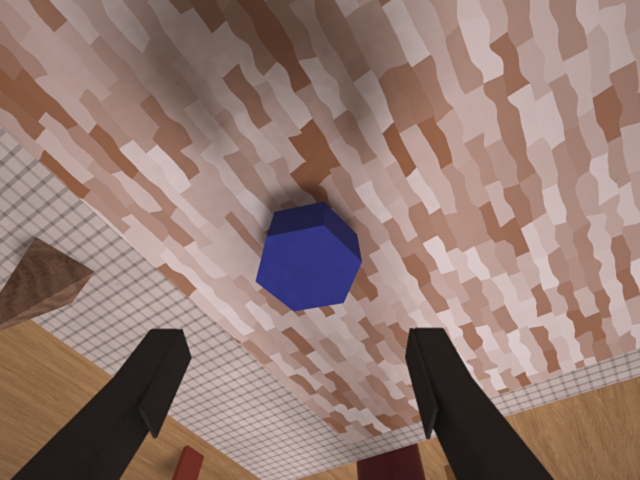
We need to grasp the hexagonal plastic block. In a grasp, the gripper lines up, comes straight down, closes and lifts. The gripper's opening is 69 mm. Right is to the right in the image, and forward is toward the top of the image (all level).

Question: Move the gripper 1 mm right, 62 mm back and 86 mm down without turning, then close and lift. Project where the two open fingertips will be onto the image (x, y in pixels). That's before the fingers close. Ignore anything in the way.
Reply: (258, 305) and (366, 305)

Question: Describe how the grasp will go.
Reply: The fingers miss it, and close on air.
